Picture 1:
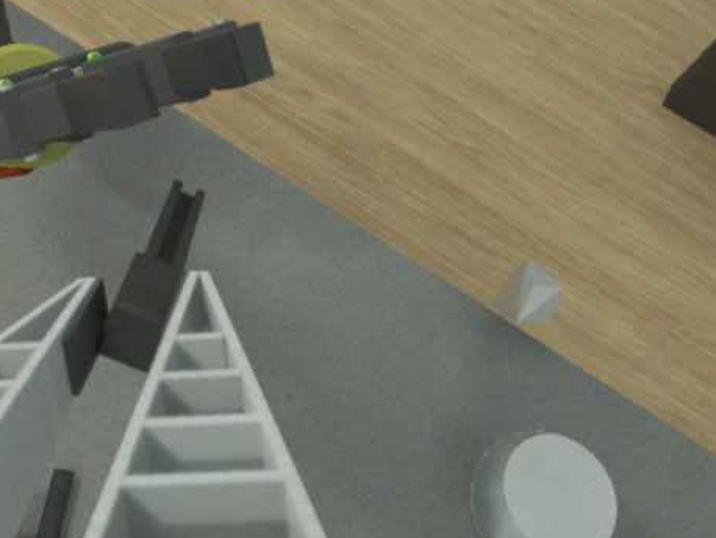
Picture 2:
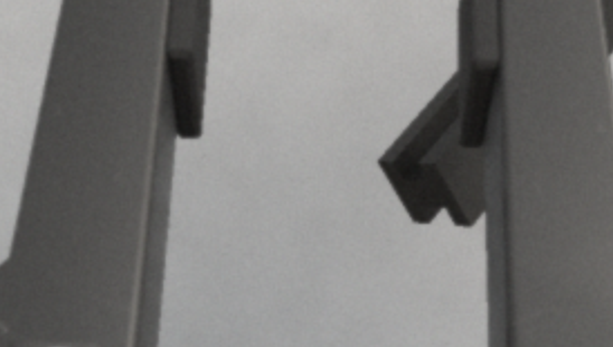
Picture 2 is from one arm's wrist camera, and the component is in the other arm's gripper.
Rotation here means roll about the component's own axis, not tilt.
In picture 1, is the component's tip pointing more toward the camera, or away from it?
away

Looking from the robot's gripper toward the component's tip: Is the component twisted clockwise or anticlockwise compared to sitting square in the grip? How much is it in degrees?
29° clockwise

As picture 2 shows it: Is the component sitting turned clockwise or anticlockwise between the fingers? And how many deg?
29° anticlockwise

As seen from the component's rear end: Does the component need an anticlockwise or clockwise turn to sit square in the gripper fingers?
anticlockwise

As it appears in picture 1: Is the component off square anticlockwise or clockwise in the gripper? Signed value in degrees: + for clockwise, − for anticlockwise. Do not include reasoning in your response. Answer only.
29
